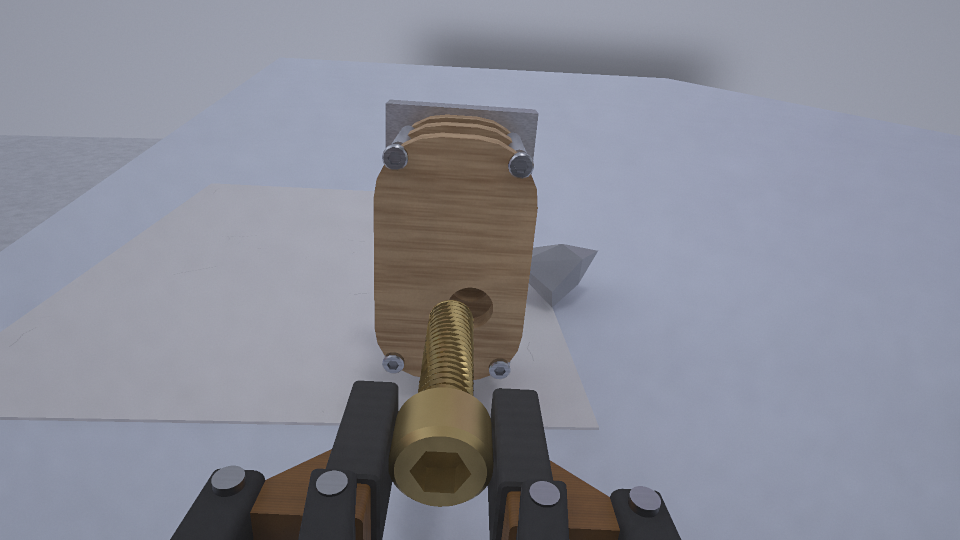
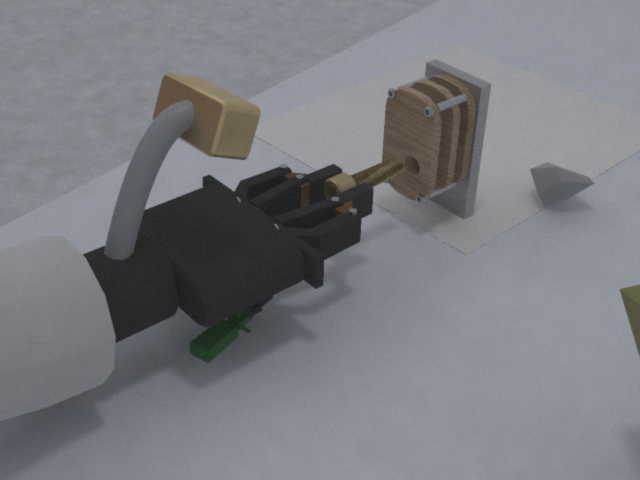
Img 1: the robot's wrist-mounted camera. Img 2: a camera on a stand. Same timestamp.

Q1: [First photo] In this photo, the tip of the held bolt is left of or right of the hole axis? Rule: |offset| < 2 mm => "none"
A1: left

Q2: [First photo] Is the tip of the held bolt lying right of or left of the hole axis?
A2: left
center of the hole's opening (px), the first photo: (470, 308)
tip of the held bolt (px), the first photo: (451, 318)
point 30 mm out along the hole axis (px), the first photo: (469, 372)
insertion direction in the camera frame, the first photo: [0.00, -0.41, 0.91]
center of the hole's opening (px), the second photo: (412, 165)
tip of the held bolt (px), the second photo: (398, 165)
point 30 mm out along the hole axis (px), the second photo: (376, 181)
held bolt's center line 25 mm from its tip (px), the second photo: (368, 178)
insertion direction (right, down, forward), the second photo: [0.76, -0.36, 0.54]
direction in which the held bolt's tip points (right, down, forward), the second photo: [0.76, -0.36, 0.54]
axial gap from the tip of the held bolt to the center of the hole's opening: 0.66 cm
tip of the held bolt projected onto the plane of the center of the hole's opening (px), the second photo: (406, 162)
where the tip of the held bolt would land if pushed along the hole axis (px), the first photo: (451, 306)
